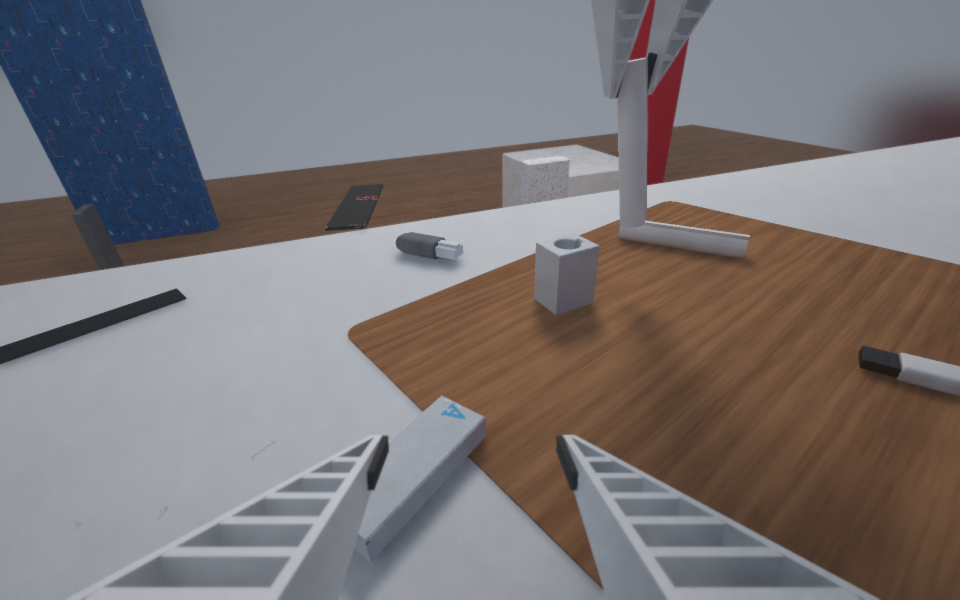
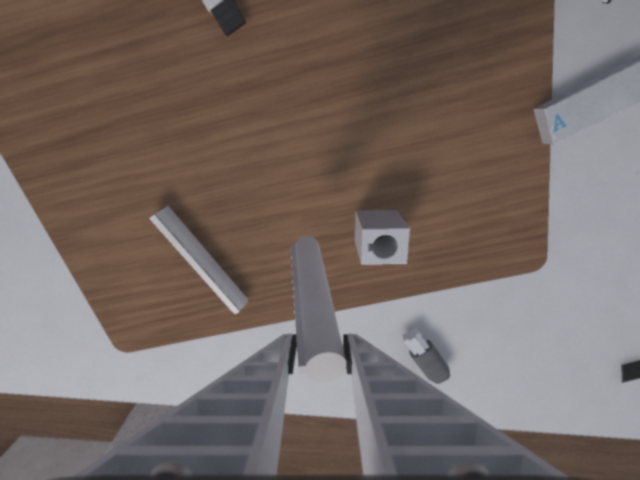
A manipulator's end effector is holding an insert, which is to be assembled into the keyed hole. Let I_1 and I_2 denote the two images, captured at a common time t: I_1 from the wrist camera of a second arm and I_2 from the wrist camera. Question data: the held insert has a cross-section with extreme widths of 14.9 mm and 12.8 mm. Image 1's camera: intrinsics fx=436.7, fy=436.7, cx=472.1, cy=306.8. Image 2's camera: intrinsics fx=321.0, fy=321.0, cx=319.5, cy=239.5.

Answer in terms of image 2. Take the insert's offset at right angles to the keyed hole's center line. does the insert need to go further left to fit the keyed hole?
no
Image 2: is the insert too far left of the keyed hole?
yes
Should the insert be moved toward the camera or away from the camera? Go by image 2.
away from the camera
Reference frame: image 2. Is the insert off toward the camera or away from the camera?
toward the camera
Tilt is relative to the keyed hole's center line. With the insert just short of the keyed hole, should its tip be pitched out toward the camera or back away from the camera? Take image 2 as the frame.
Back away from the camera
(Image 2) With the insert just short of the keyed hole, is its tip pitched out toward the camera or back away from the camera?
Out toward the camera
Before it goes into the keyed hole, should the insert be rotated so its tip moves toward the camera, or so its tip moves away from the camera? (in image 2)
It should be rotated so its tip moves away from the camera.
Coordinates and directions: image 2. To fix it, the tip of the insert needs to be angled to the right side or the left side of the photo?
It needs to be angled to the right side.
